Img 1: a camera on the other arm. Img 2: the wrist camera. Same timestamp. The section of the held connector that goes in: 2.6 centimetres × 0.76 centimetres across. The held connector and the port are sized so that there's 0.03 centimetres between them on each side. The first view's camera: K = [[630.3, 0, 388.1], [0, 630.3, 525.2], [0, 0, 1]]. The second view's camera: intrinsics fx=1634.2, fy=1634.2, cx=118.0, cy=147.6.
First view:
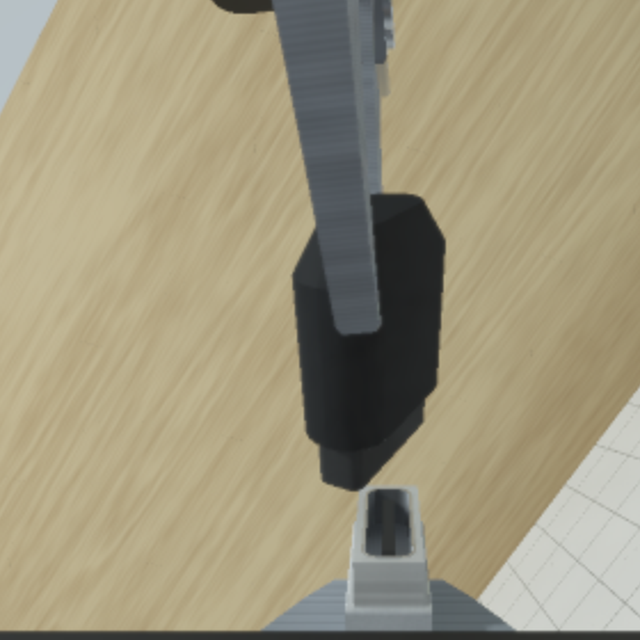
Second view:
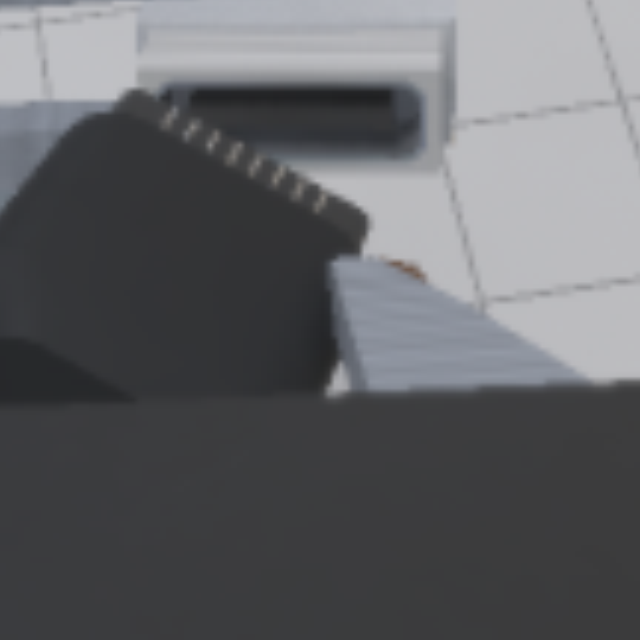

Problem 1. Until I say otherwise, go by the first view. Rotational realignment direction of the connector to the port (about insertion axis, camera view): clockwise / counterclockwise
counterclockwise
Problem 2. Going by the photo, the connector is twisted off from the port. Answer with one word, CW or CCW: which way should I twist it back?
CCW
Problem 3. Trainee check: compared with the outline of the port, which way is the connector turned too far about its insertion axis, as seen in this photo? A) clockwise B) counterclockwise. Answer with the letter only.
A
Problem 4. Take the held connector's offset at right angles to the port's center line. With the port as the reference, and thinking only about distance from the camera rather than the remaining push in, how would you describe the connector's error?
Closer to the camera than the target
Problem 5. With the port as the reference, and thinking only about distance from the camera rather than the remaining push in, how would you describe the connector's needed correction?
Further from the camera
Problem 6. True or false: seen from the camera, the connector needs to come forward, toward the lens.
False
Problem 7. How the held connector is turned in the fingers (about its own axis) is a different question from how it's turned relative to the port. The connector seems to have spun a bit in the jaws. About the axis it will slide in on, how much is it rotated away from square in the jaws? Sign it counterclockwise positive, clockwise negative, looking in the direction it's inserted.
-24.4°
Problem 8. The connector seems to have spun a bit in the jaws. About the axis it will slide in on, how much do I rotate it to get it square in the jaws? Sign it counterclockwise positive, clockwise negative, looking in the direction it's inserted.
24.4°
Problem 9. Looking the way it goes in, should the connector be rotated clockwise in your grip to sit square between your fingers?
No
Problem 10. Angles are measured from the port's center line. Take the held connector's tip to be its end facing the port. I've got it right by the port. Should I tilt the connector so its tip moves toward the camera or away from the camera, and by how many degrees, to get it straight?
Tip toward the camera, 10.7°
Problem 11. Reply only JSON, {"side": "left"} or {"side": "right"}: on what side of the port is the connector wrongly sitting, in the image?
{"side": "left"}
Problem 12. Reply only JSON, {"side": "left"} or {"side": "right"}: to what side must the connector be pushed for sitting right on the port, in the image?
{"side": "right"}
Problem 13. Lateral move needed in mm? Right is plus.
2 mm
